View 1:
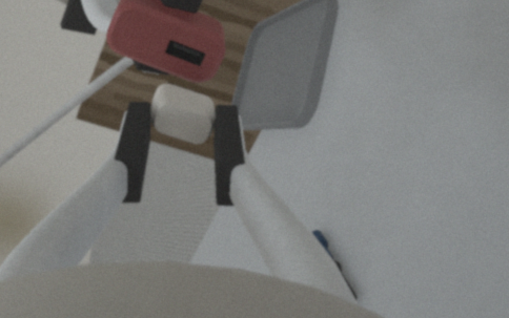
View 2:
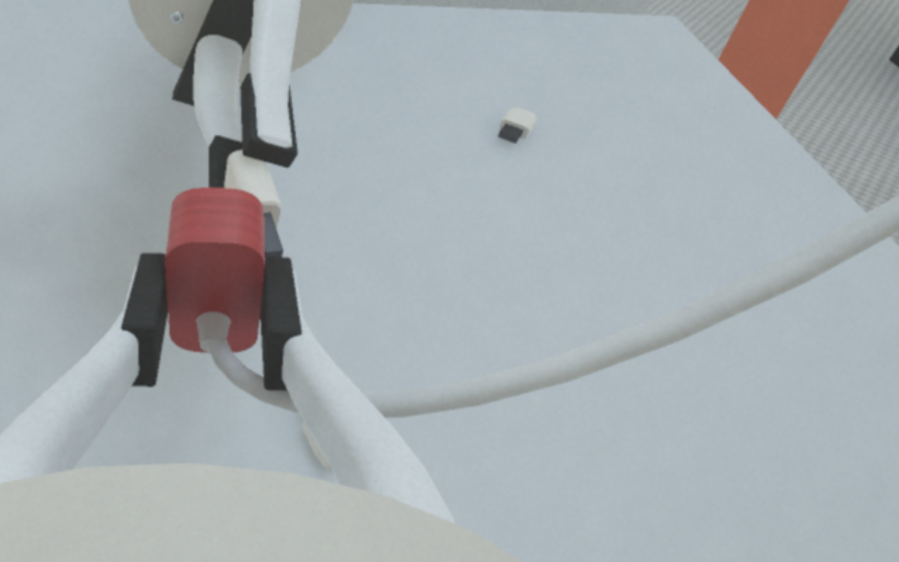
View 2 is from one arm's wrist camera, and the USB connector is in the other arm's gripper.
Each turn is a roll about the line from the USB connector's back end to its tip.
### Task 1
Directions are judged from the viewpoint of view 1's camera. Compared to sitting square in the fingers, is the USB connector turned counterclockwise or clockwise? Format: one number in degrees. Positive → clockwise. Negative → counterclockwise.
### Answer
17
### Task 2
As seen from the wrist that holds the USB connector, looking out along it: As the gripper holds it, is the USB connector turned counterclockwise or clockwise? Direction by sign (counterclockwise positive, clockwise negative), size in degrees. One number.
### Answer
-17
